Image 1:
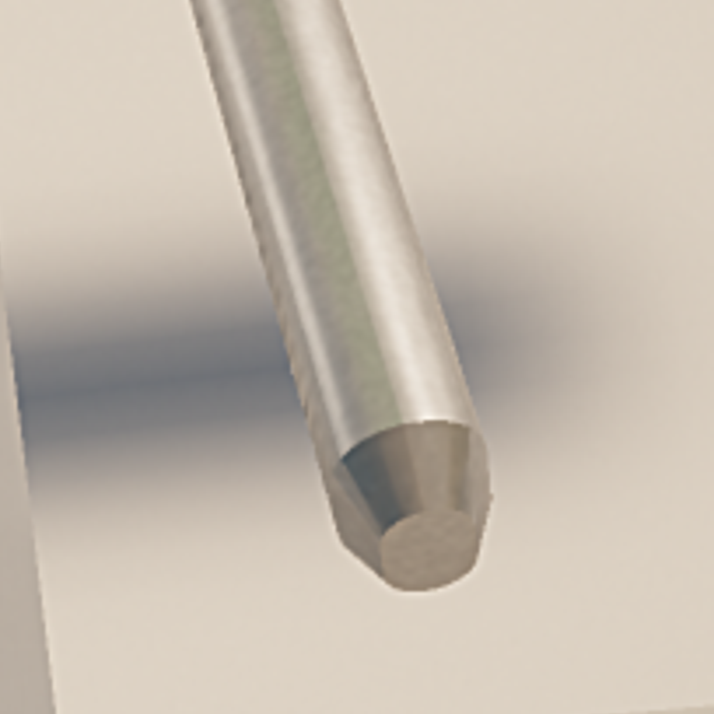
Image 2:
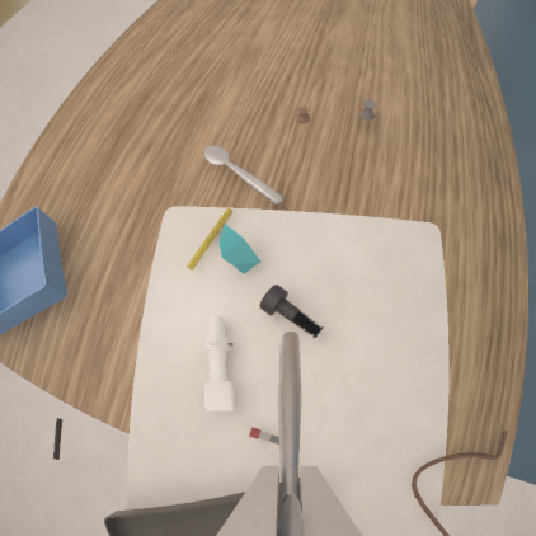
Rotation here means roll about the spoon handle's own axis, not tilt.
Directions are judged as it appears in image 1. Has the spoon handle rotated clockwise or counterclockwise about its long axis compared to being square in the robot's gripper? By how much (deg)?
Counterclockwise, 10 deg

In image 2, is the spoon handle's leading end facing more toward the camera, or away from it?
Away
